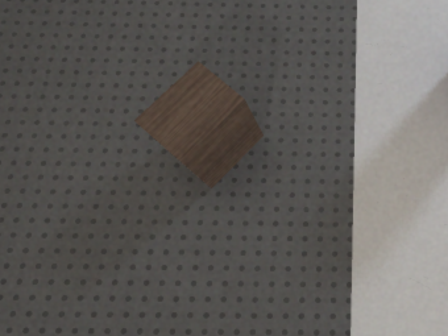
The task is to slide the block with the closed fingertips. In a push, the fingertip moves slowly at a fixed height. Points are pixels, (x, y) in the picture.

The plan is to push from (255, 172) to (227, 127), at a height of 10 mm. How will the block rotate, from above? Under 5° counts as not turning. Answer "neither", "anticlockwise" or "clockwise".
anticlockwise
